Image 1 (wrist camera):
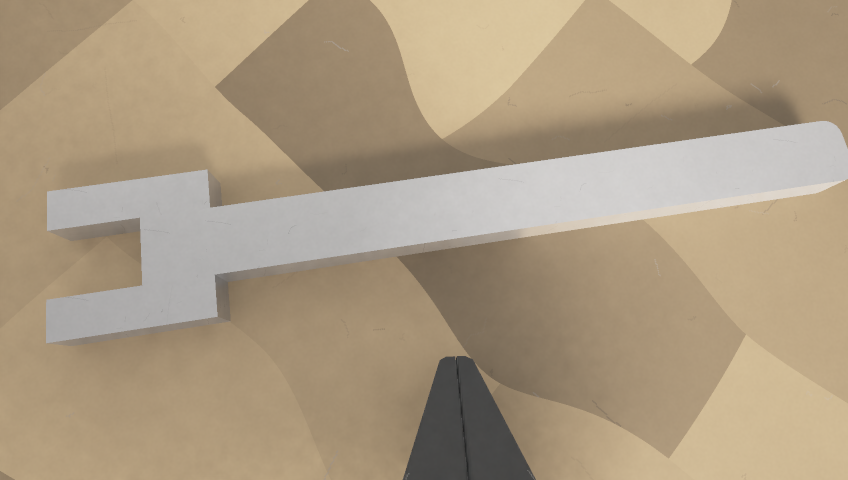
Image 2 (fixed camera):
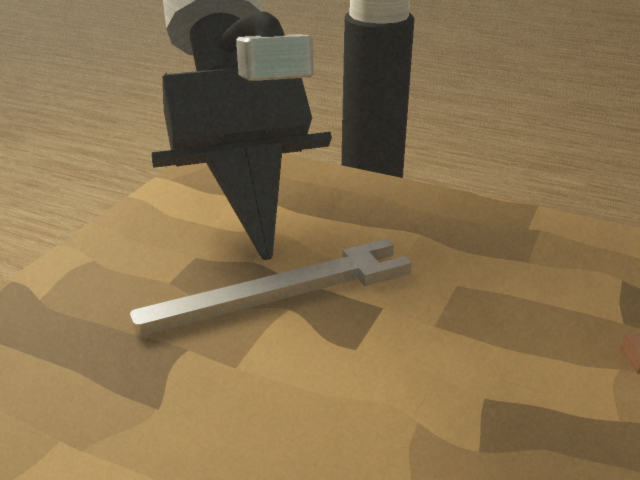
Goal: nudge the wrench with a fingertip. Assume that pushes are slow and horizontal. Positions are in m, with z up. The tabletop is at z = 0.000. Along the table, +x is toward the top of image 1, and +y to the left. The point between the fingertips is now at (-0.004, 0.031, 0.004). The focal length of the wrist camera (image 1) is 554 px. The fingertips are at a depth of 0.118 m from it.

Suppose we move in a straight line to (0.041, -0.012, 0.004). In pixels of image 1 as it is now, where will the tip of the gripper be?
(635, 169)

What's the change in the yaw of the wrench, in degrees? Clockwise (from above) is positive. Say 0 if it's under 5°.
-7
